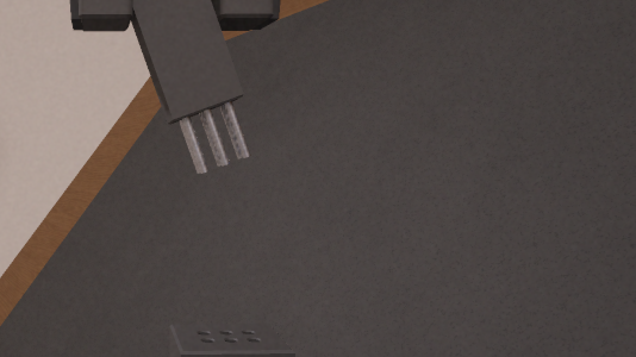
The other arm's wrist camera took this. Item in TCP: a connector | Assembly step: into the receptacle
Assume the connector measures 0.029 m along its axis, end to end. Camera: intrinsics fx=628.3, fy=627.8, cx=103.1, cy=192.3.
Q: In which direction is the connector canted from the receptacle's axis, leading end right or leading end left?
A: right

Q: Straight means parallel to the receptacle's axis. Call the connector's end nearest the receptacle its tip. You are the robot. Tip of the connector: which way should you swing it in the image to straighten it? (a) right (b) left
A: b

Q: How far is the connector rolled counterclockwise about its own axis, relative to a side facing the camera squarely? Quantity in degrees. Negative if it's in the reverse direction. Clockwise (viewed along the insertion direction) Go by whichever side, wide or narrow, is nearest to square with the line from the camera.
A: 11

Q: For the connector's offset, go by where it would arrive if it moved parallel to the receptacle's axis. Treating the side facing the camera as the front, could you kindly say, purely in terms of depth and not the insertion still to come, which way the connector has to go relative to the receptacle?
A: Toward the front

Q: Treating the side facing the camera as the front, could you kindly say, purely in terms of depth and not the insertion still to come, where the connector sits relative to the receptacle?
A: Behind it
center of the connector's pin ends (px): (223, 164)
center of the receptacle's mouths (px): (228, 336)
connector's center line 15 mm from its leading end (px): (192, 76)
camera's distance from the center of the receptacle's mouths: 10.1 cm
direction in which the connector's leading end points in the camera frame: [0.34, 0.94, 0.03]
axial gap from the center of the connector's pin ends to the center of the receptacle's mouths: 26.1 mm
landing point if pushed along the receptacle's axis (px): (221, 323)
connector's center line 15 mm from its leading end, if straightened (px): (225, 69)
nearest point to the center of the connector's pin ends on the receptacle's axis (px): (231, 167)
